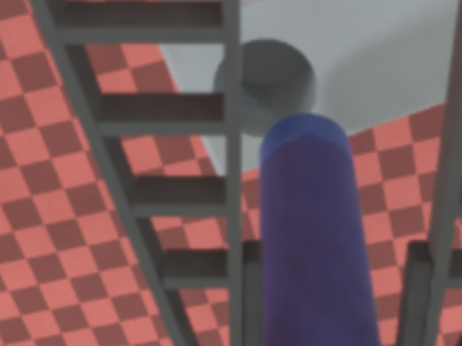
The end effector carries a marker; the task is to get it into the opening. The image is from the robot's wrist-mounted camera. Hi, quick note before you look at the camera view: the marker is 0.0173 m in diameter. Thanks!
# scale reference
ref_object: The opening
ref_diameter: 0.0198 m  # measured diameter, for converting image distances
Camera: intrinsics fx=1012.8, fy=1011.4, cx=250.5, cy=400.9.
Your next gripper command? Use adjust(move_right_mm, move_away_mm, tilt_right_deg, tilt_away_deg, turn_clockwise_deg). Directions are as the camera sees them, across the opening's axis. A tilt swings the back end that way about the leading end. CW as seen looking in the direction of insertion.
adjust(-6.8, -7.6, 0, 0, 0)
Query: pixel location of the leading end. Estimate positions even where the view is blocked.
(305, 154)
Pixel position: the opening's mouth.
(264, 90)
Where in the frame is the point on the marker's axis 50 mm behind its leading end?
(318, 318)
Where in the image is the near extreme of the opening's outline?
(261, 38)
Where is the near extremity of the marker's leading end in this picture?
(303, 115)
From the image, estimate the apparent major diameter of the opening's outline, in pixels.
105 px
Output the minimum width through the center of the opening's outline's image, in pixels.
99 px
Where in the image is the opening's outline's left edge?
(212, 93)
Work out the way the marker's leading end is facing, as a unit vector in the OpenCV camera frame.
[0.00, -0.67, 0.74]
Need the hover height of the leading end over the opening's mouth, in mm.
11.6 mm
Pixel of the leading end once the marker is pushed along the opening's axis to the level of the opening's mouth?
(302, 124)
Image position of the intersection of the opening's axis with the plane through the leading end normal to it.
(265, 118)
